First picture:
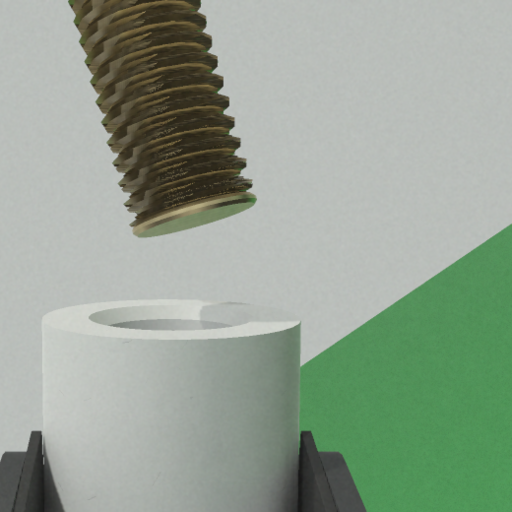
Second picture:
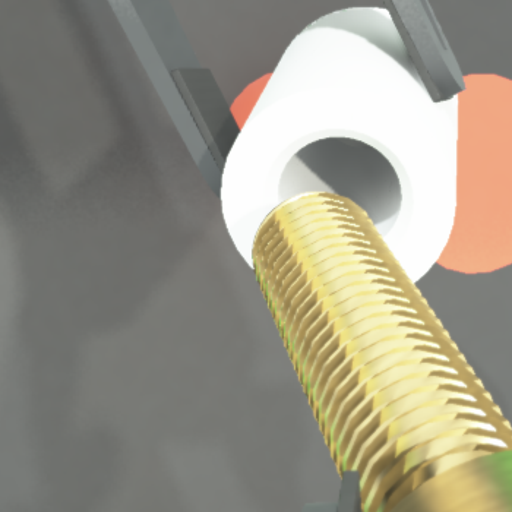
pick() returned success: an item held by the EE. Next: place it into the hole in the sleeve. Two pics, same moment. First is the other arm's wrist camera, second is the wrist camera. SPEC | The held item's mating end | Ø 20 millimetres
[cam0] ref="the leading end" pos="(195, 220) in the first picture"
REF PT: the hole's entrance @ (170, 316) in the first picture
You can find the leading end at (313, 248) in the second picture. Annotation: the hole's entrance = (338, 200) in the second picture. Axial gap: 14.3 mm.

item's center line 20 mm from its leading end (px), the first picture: (160, 93)
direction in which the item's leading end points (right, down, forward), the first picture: [0.26, 0.96, -0.08]
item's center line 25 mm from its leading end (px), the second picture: (350, 317)
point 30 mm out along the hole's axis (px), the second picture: (319, 271)
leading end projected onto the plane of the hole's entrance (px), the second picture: (322, 215)
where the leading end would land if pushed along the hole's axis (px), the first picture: (195, 315)
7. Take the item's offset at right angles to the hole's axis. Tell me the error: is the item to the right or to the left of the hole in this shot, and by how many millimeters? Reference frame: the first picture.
To the right, 3.7 millimeters
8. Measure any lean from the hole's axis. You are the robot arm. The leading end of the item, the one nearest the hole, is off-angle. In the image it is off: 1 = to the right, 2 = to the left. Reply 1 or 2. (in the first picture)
1
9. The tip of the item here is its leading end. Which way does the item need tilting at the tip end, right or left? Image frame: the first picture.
Left
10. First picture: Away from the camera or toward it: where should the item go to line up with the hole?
Toward it
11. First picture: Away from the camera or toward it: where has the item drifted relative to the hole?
Away from it
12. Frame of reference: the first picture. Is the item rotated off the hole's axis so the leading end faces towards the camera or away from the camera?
towards
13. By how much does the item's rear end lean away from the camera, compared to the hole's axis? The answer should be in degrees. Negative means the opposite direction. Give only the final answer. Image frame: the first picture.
9
